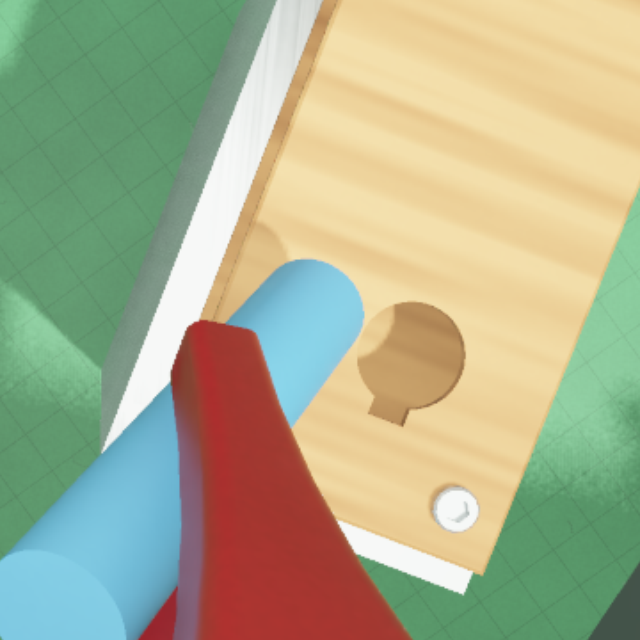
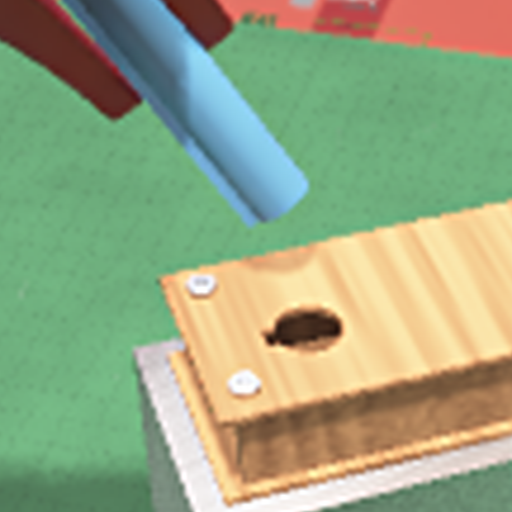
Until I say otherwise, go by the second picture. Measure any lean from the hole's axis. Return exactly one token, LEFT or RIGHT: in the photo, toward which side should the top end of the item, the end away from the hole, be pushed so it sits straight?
RIGHT

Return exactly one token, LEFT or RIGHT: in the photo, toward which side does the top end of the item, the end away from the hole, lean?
LEFT

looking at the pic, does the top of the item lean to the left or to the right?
left

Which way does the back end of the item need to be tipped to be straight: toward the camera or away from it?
The back end needs to be tipped toward the camera.

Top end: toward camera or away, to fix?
toward

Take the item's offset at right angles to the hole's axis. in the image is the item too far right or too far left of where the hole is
too far left

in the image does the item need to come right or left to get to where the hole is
right

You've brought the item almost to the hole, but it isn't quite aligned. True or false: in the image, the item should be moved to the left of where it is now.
False

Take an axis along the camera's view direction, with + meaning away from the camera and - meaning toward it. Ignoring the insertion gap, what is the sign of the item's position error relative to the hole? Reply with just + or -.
+

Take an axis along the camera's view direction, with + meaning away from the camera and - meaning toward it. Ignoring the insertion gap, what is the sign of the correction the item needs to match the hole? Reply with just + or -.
-

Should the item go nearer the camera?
Yes

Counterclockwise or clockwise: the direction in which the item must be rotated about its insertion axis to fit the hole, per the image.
counterclockwise

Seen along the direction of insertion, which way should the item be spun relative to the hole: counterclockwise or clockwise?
It should be spun counterclockwise.
